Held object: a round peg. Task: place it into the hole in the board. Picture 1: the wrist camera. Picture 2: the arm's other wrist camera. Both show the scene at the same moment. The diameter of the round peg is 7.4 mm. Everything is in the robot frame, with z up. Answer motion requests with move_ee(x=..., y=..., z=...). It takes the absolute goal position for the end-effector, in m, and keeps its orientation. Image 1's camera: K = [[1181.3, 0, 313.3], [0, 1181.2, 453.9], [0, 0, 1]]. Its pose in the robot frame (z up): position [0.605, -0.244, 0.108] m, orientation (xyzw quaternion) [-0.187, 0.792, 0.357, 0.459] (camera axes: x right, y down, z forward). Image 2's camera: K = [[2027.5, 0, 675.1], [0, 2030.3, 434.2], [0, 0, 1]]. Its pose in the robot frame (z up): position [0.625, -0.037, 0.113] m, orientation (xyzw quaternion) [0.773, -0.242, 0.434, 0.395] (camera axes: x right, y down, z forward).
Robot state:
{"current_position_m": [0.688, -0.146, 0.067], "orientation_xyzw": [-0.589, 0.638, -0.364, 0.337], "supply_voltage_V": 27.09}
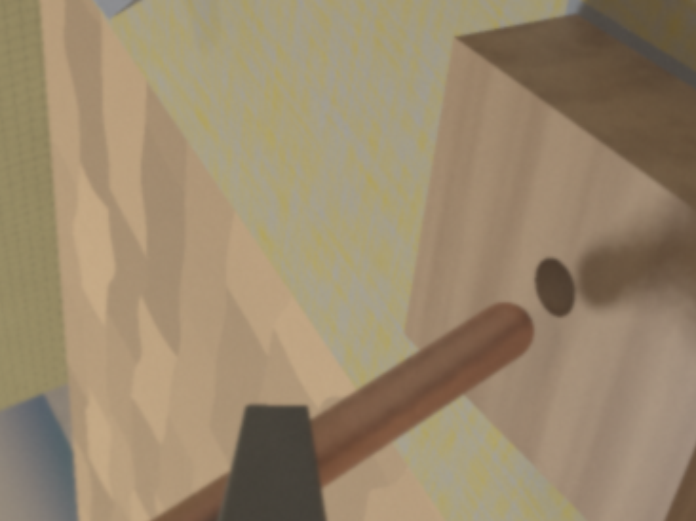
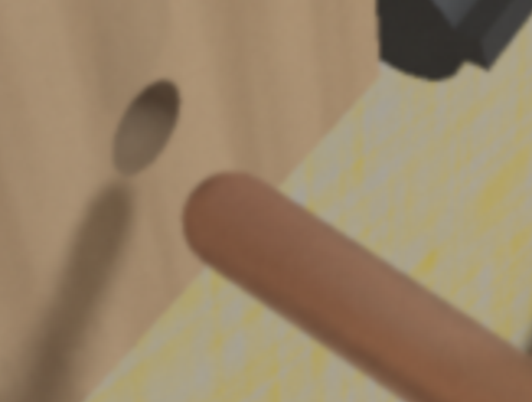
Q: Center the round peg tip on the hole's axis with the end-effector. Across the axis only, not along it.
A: move_ee(x=0.691, y=-0.146, z=0.067)
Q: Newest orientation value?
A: [-0.589, 0.638, -0.364, 0.337]
